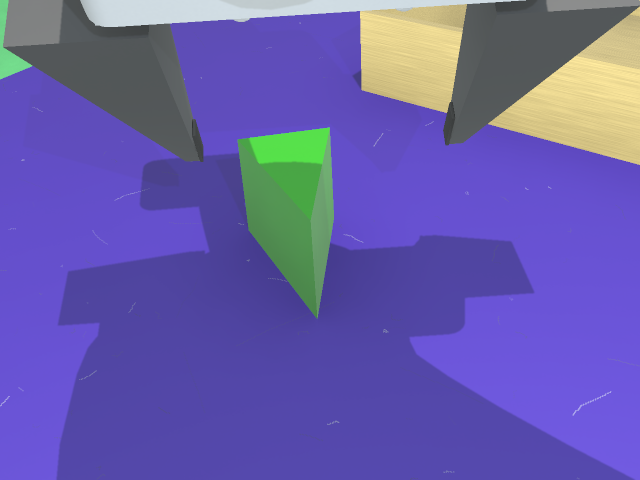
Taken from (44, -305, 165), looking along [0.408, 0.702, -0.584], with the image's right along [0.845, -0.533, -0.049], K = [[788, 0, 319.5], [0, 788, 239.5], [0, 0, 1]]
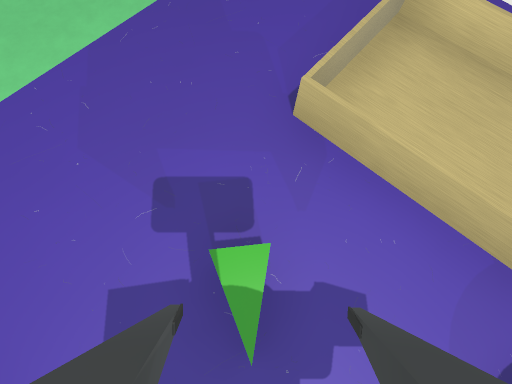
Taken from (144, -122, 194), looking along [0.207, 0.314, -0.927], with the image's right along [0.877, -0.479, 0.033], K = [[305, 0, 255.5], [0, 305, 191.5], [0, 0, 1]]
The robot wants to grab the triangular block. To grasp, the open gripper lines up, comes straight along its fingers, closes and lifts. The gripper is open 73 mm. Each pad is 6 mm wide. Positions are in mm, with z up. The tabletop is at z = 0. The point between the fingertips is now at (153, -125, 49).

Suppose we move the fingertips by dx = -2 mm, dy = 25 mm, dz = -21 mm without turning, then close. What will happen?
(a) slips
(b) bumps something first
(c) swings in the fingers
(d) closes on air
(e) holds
e

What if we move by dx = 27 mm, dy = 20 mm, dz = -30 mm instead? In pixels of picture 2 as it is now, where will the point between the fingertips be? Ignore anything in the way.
(287, 254)

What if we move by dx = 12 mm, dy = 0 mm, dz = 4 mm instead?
(290, 296)
